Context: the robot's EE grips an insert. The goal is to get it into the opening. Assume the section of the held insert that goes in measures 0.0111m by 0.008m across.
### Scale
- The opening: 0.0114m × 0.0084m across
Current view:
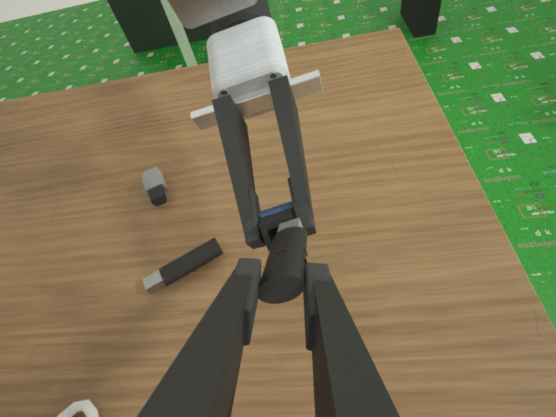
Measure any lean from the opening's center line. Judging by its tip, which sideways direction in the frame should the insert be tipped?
Left
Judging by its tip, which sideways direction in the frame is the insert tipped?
Right
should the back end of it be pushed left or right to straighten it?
right
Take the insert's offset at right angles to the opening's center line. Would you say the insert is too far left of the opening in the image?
No
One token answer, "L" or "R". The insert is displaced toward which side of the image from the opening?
R
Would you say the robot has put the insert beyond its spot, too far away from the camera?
No
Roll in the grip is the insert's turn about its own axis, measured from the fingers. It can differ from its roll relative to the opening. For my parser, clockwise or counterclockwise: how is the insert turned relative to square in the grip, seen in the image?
counterclockwise
